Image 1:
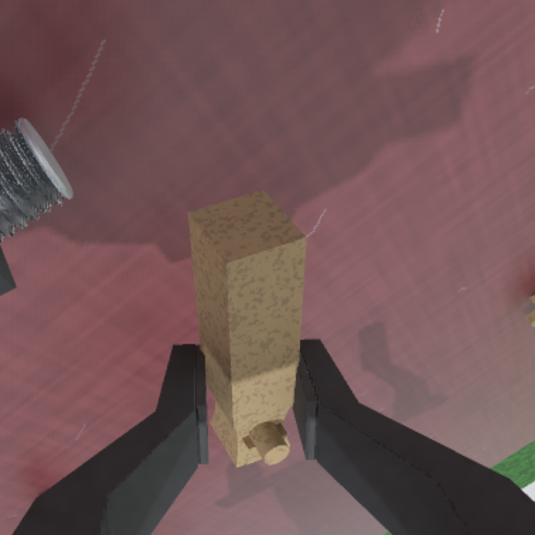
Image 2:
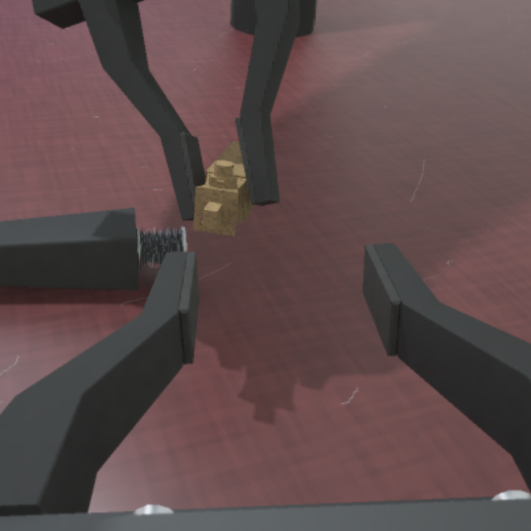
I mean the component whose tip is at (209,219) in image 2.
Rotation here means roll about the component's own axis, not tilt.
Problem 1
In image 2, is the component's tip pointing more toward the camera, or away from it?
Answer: Toward
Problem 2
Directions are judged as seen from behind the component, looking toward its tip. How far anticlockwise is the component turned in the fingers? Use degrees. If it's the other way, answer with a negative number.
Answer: 22
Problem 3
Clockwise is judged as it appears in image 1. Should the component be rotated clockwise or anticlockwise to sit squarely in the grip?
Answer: Clockwise
